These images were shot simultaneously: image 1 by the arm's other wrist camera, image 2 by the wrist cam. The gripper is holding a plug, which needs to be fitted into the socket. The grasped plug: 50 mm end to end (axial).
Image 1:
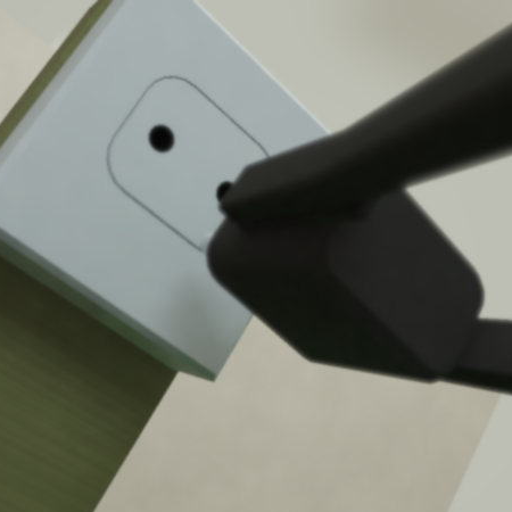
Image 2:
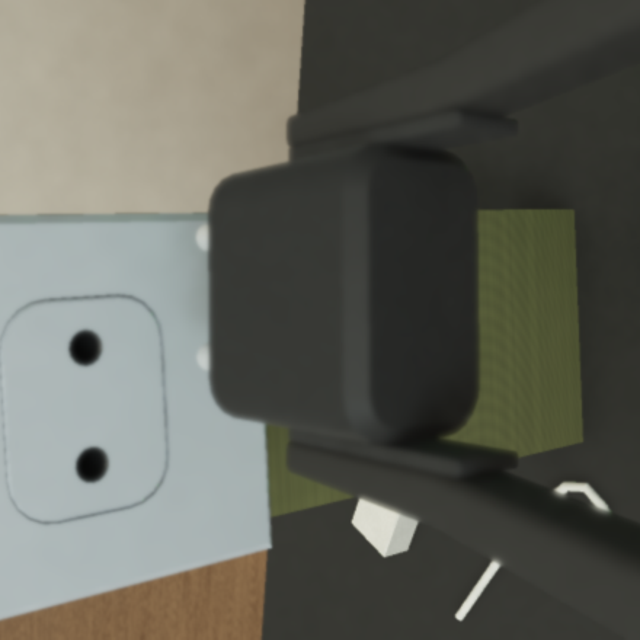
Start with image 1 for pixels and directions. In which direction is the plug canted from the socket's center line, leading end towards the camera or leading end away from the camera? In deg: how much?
1° towards
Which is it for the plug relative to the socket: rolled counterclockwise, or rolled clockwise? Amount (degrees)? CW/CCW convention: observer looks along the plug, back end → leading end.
3° clockwise
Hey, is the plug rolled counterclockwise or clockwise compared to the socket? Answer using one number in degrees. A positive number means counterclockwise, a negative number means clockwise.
-3
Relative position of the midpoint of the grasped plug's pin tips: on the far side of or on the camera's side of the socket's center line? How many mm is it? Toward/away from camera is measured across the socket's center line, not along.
2.1 mm to the far side
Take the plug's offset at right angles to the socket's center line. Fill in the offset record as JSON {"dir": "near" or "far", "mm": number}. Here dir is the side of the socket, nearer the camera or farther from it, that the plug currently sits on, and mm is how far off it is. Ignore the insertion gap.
{"dir": "far", "mm": 2.1}
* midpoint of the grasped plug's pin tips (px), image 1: (241, 274)
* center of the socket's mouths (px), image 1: (195, 167)
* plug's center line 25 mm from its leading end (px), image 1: (313, 275)
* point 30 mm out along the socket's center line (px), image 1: (268, 150)
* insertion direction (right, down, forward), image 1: [-0.54, -0.02, 0.84]
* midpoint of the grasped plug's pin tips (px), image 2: (206, 297)
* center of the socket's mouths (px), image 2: (89, 406)
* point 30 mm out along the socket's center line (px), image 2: (183, 427)
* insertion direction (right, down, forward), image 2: [-0.58, 0.00, 0.81]
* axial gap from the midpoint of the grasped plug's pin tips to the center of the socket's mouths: 11.9 mm
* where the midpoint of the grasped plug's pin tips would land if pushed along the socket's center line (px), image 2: (170, 297)
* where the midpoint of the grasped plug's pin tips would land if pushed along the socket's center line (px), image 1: (214, 273)
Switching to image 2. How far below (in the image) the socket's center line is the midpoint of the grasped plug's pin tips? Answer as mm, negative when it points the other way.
-19.3
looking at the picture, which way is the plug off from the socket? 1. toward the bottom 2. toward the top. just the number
2
